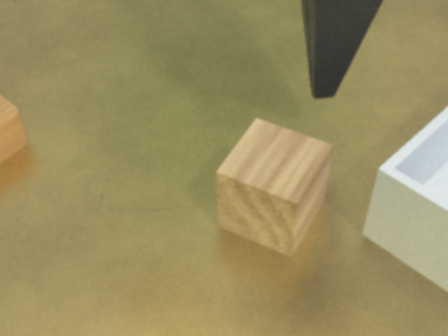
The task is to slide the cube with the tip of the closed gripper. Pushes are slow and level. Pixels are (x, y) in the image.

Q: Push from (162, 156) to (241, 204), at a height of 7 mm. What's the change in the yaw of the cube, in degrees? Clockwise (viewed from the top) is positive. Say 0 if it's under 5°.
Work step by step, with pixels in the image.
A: In the image, it goes mostly right.
The center of mass is at (273, 187). Projected to the push's height, it's at (272, 202).
The push's line passes below the center of mass.
Pushing right, below the center of mass, turns it counterclockwise.
Answer: -31
